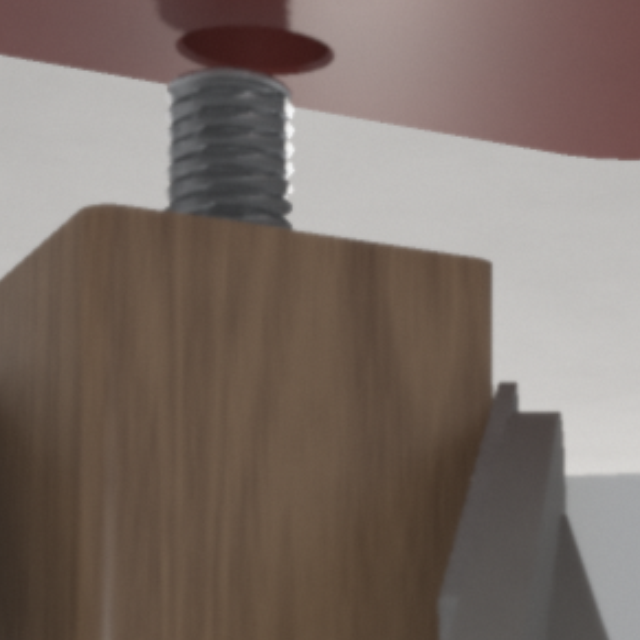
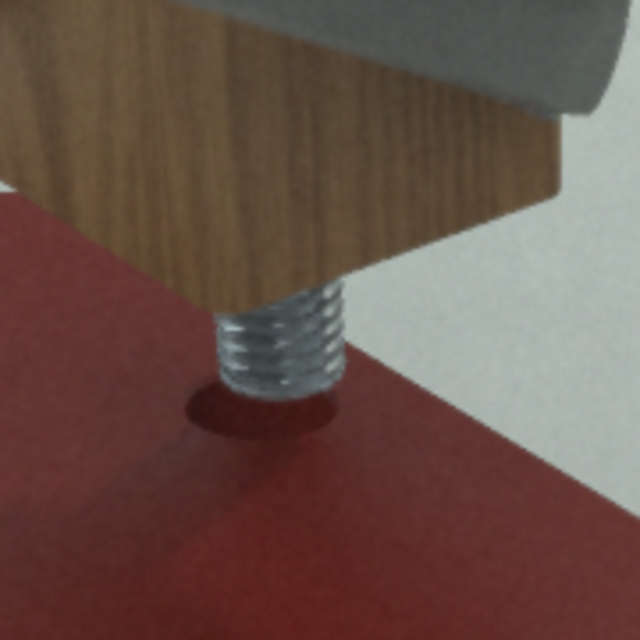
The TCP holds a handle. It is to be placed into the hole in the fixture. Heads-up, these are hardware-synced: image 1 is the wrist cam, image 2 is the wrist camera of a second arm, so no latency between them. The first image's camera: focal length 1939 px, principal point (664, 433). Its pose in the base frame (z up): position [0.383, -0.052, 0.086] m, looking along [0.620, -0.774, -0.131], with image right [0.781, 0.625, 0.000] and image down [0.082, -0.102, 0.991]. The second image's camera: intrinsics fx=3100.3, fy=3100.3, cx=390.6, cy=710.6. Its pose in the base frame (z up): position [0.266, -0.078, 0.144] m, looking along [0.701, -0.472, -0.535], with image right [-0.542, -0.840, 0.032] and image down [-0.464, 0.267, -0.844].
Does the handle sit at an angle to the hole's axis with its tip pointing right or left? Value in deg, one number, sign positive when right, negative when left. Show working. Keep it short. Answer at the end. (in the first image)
Tip at (229, 89)
30 mm back along its center line: (225, 461)
If it were straight, that would be at (218, 465)
The difference has a component of 7.3 px right
At about 13.37 px/mm, that's 7.3 / 13.37 = 0.5 mm
Its rear end leans asin(0.5 / 30) = 1° that way, so its tip points left
So: -1
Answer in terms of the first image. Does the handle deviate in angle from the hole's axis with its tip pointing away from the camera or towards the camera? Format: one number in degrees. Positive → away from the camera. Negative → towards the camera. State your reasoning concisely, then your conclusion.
If it were straight, the handle would be seen about 73° from end-on
It's seen about 69° from end-on
Its rear end leans 73 - 69 = 4° towards the camera, so its tip points away from the camera
So: 4
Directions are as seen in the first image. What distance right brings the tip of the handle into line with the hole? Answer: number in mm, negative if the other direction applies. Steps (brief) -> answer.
Tip at (229, 89), hole at (255, 51)
Gap along the axis ≈ 3.2 mm
Pushed straight in, it lands at (231, 50)
Its miss has a component of 24.7 px left
Scale that way ≈ 12.9 px/mm
Offset = 24.7 / 12.9 = 1.9 mm
So: 1.9
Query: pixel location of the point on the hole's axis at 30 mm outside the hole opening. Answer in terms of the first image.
(245, 425)
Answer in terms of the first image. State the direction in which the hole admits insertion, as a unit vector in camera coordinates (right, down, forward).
[0.00, -0.99, 0.13]
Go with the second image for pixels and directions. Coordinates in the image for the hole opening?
(259, 403)
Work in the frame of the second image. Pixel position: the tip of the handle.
(282, 371)
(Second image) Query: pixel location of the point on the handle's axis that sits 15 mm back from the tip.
(273, 192)
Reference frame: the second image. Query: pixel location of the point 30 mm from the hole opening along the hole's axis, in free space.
(263, 29)
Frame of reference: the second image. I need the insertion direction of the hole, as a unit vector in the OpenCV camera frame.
[-0.03, 0.84, 0.53]
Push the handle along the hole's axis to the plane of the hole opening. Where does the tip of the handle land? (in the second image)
(281, 408)
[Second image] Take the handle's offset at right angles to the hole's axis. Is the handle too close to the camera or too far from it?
Too close
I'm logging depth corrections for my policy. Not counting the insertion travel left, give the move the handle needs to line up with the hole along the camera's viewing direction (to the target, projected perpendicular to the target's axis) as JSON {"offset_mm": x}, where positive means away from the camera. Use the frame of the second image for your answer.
{"offset_mm": 0.9}
